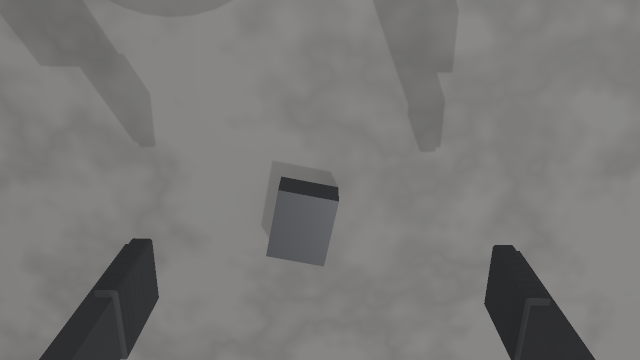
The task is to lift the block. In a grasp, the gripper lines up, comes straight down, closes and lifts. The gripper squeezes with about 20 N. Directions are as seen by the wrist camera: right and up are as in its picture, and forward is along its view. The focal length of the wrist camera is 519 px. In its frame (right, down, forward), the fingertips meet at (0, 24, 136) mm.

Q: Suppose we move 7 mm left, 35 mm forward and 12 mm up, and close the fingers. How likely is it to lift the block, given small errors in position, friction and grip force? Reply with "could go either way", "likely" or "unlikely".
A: unlikely
